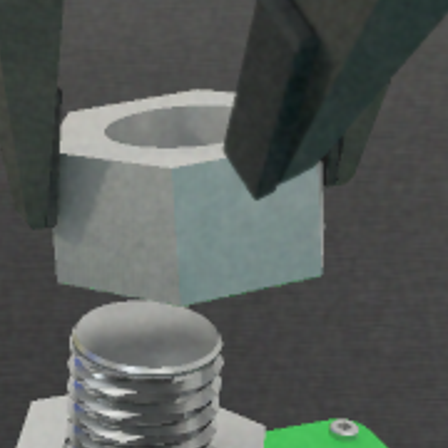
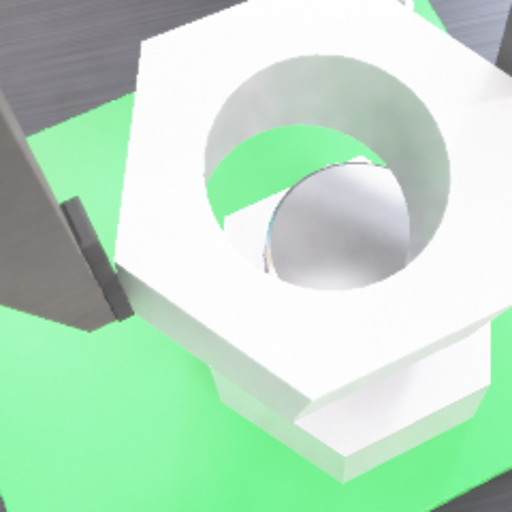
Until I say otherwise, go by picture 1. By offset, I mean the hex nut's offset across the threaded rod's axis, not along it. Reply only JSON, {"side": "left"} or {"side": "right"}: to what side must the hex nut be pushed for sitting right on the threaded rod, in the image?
{"side": "left"}

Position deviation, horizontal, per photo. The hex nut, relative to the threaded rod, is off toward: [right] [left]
Right

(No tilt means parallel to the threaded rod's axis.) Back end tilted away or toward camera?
away

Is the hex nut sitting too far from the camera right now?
Yes

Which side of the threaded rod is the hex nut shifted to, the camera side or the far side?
The far side, 2.7 mm.

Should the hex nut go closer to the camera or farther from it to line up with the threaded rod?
Closer

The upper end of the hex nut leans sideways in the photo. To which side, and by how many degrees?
Left, 7.1°

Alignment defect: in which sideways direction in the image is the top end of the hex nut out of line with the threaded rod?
Left
